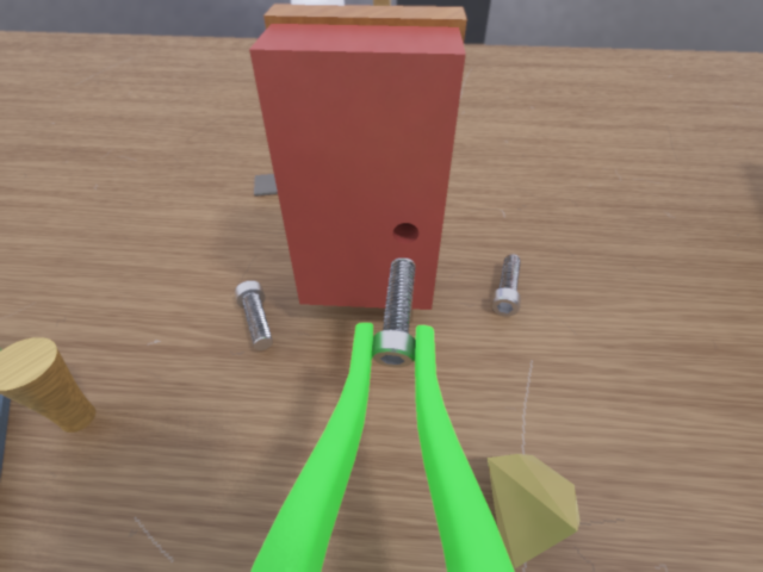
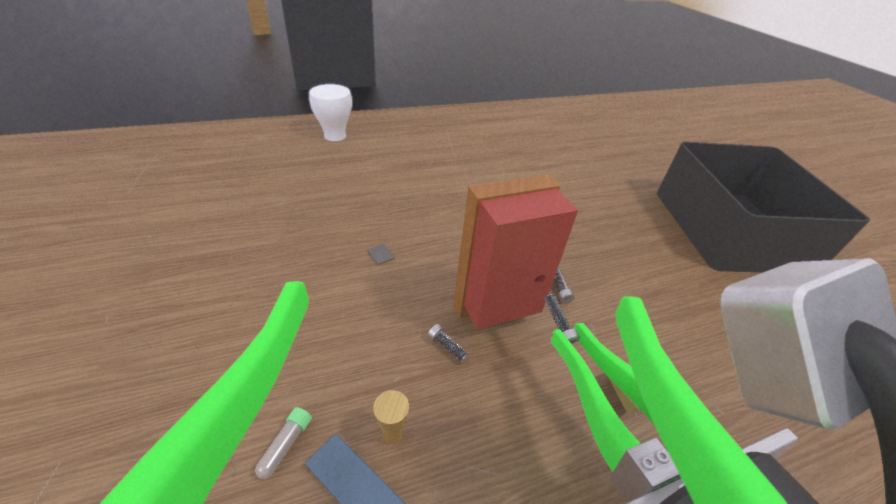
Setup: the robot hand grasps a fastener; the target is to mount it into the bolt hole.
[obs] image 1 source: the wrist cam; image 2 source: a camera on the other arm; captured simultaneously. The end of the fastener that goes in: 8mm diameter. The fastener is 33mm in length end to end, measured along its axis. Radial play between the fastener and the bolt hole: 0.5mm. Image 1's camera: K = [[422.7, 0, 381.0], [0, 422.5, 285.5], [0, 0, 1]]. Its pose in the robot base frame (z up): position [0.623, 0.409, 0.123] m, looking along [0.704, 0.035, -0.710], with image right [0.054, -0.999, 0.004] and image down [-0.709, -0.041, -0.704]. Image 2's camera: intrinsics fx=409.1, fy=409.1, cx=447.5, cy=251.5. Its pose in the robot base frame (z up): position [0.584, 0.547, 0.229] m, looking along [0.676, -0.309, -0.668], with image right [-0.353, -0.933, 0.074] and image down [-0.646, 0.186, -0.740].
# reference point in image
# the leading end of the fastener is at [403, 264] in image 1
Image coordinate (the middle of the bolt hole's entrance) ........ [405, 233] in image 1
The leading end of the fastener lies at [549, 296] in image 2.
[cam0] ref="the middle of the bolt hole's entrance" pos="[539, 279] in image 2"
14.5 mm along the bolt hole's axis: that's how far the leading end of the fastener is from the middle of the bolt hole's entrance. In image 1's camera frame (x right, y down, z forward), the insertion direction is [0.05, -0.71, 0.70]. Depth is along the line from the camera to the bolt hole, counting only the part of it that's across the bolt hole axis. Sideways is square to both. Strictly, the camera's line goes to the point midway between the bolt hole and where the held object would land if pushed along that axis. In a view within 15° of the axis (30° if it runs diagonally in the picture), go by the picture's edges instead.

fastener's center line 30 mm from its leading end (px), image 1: [393, 351]
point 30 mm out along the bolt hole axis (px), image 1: [404, 297]
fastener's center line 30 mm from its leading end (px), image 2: [569, 338]
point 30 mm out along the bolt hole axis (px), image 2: [563, 312]
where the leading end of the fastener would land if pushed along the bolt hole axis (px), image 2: [538, 281]
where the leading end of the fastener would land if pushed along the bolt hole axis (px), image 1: [404, 236]
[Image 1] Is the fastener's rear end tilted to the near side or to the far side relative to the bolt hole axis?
far side
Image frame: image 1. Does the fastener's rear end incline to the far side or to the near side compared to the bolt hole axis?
far side
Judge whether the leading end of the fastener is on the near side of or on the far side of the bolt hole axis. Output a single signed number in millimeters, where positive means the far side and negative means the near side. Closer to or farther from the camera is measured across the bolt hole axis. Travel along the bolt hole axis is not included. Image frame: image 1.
1.3
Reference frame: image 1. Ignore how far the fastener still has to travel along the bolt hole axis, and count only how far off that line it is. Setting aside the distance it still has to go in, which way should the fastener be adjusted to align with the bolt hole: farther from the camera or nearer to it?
Nearer
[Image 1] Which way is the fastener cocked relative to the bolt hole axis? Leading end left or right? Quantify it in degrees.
right, 4°
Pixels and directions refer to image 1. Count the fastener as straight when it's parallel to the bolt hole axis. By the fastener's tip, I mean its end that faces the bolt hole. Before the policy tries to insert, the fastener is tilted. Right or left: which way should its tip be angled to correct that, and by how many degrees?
Left, 4 degrees
